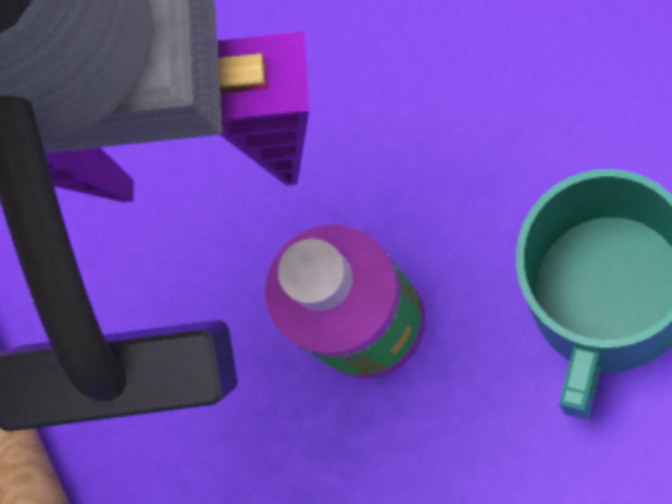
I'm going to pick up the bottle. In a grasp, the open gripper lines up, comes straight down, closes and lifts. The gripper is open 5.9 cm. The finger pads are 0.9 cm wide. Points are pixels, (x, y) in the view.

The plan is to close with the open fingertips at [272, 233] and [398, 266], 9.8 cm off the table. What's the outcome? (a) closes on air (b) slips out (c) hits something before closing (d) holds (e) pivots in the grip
b
